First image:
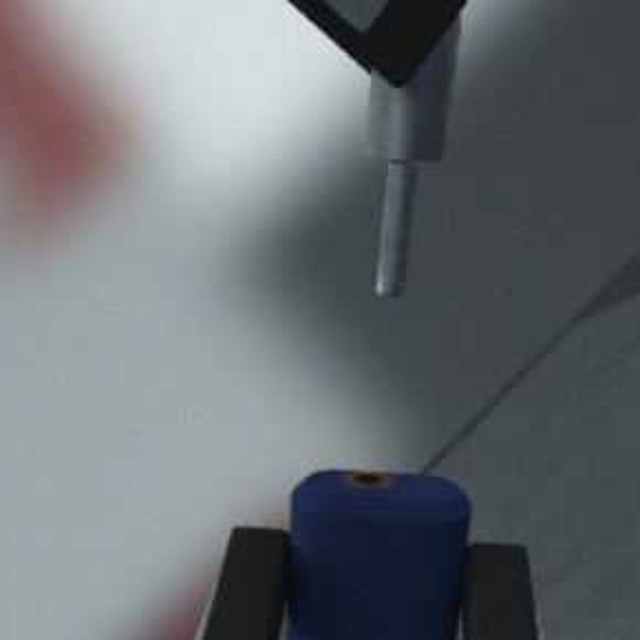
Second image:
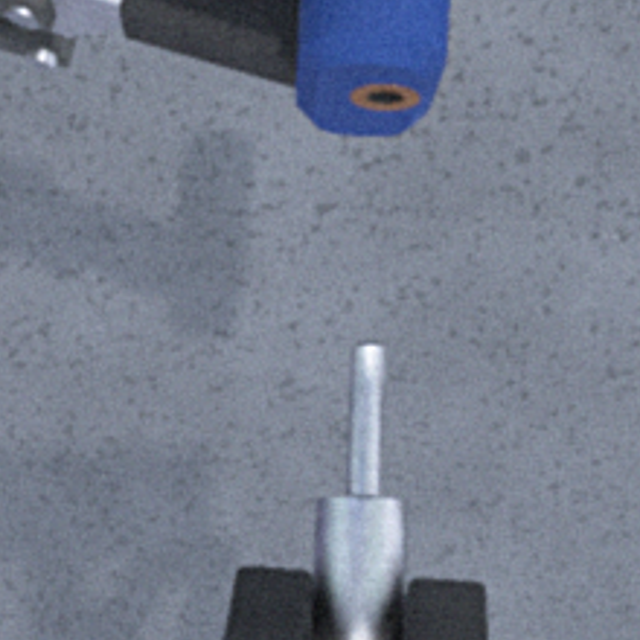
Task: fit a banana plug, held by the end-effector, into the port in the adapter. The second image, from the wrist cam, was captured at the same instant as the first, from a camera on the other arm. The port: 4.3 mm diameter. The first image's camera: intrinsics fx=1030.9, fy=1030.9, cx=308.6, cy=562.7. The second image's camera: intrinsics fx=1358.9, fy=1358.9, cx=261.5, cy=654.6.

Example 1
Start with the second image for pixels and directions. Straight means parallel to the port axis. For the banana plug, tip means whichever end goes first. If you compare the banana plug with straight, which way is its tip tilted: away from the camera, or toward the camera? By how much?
Toward the camera, 2 degrees

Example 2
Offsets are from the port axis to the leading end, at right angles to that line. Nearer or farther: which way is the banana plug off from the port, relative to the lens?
Farther
